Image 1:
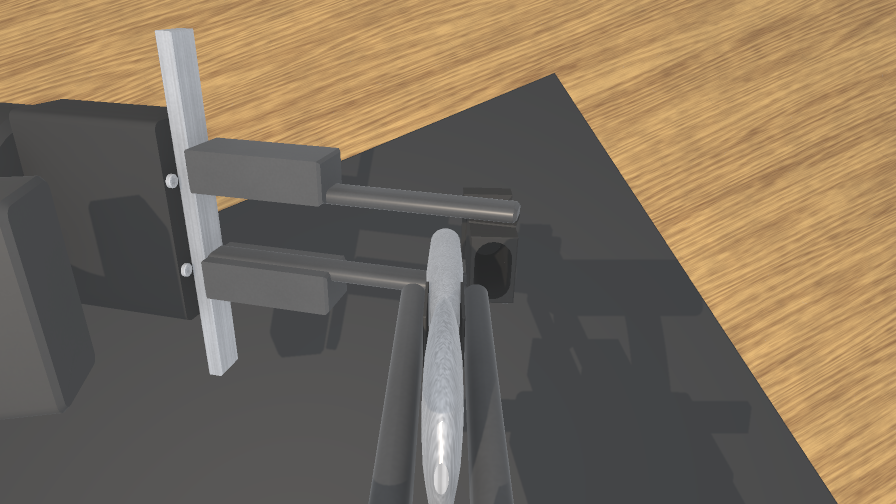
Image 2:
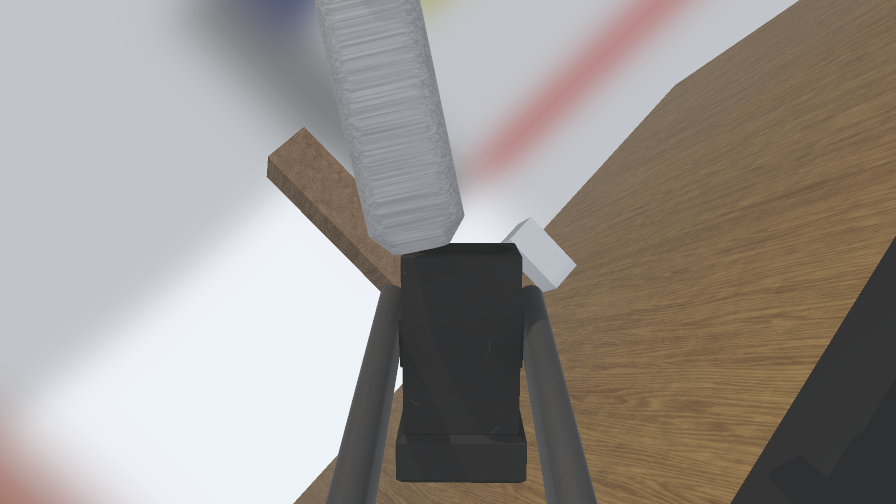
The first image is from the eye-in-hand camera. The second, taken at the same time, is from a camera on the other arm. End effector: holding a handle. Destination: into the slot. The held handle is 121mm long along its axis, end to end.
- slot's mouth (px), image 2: (461, 248)
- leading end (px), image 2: (421, 248)
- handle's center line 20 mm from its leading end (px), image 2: (395, 132)
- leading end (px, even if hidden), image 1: (445, 253)
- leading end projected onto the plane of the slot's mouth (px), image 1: (445, 249)
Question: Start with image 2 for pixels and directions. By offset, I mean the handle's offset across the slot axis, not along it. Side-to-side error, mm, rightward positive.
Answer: -7 mm
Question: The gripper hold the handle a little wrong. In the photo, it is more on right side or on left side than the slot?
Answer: Left side
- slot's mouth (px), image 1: (492, 271)
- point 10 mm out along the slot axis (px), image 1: (494, 285)
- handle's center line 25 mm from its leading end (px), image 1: (444, 273)
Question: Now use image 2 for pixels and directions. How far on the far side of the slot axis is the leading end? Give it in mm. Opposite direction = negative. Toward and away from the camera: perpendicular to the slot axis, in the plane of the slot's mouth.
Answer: -15
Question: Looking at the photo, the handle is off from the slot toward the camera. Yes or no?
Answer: Yes
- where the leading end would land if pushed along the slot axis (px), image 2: (421, 264)
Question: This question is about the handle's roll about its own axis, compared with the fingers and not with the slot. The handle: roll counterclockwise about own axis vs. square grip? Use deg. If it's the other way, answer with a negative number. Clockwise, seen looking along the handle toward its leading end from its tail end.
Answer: 0
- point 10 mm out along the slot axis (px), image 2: (461, 198)
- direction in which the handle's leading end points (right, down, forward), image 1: [0.00, -0.22, 0.98]
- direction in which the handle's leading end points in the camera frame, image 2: [0.21, 0.96, 0.19]
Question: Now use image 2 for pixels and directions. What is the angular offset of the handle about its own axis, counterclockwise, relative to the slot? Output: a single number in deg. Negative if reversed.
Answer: 1
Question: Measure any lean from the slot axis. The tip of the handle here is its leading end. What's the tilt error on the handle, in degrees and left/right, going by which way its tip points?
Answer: 12° right
